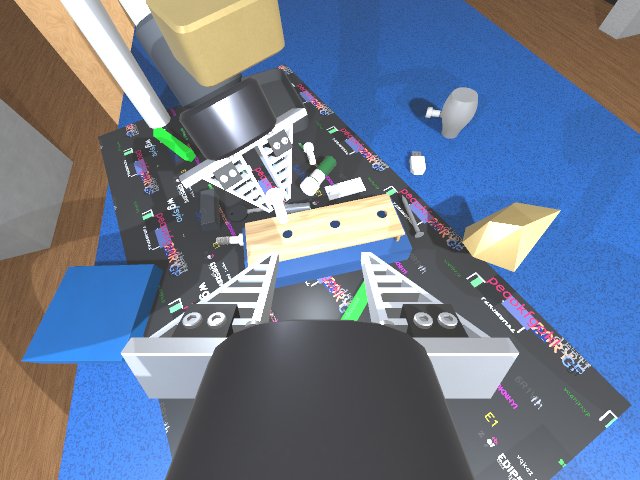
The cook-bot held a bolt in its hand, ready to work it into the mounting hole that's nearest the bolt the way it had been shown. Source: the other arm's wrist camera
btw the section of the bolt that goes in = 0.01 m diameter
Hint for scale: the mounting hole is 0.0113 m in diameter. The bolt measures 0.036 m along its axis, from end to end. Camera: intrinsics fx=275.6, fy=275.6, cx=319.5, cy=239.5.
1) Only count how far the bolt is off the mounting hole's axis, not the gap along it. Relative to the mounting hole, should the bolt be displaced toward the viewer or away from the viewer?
Away from the viewer

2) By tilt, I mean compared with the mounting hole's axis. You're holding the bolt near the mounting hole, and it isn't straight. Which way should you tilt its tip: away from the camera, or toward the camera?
away

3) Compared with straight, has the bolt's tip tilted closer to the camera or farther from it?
Closer to the camera.

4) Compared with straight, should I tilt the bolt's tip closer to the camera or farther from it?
Farther from the camera.
